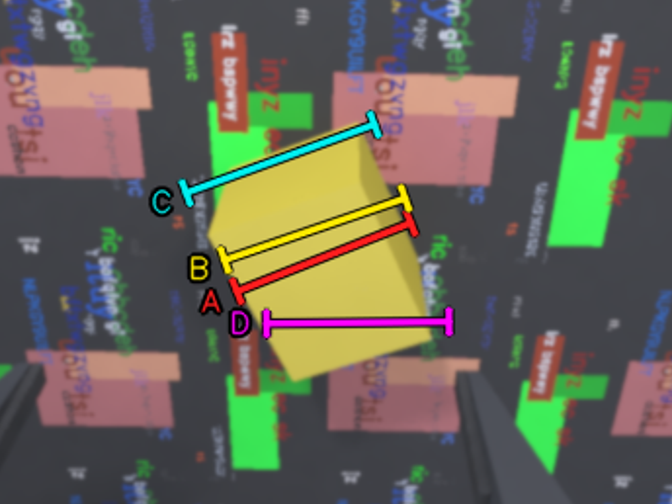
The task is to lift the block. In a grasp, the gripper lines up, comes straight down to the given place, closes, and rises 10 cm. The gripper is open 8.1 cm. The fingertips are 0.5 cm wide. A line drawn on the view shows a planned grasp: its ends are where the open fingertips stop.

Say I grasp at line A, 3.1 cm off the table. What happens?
It's held firmly, and lifts cleanly.
